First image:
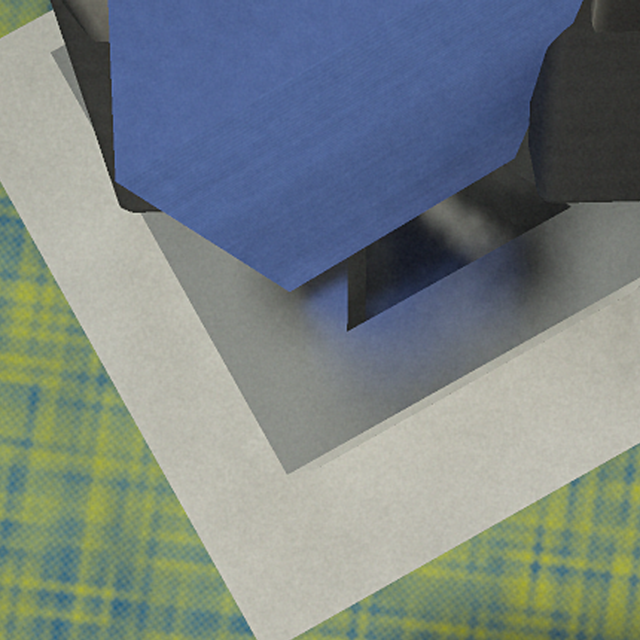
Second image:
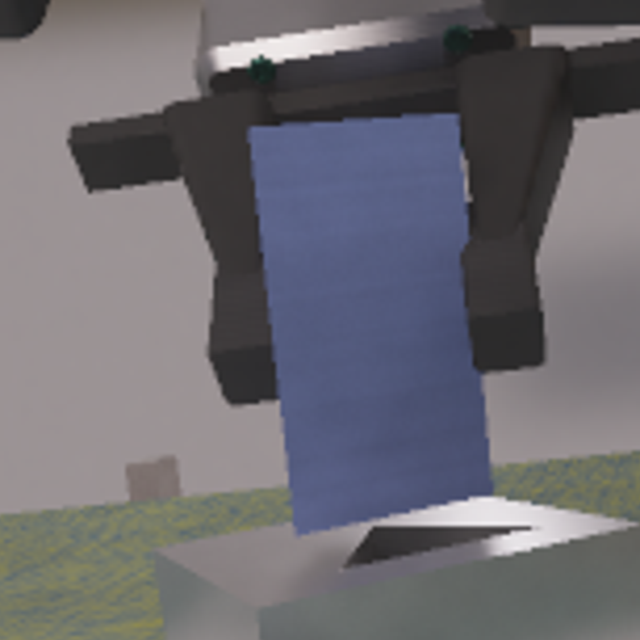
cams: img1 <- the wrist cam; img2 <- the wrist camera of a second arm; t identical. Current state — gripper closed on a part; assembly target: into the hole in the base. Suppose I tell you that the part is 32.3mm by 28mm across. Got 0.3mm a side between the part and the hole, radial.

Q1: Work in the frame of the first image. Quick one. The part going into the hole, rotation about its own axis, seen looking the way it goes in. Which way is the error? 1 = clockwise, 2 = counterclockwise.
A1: 2

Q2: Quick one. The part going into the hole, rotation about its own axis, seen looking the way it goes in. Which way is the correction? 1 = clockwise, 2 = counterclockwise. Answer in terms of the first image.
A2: 1

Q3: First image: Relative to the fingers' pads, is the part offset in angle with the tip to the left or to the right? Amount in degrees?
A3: 2.1° left

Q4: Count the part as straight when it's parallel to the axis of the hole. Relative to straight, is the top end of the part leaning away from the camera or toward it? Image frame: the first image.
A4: It leans 4.9 degrees toward the camera.

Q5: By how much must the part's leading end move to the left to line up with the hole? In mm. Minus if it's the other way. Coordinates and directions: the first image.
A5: -6.1

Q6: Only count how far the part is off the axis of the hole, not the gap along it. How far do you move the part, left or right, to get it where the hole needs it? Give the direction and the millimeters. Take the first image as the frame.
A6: 6.1 mm right

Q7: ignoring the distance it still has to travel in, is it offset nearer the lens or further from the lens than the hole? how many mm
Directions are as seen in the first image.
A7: further from the lens, 5.5 mm

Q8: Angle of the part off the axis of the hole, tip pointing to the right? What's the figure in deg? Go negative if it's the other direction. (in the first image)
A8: -1.1

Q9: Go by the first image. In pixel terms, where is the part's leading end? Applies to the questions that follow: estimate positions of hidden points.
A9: [362, 158]

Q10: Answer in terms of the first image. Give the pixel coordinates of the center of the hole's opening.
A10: [423, 204]

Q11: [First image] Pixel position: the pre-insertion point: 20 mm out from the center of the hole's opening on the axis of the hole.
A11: [416, 148]

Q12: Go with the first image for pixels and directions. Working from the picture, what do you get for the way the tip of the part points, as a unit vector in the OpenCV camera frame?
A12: [-0.05, -0.07, 1.00]

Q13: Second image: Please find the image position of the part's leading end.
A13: [372, 504]

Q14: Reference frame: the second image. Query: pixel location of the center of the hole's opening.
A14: [420, 539]

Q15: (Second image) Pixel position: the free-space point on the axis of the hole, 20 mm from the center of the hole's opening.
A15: [403, 406]

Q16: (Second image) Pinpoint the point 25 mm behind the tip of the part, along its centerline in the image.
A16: [354, 342]

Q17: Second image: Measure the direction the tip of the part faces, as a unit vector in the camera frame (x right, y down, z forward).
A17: [0.10, 0.99, 0.12]

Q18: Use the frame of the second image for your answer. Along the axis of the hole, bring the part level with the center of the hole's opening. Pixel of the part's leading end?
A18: [376, 539]

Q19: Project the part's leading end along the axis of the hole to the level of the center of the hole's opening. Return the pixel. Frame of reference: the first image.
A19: [367, 172]
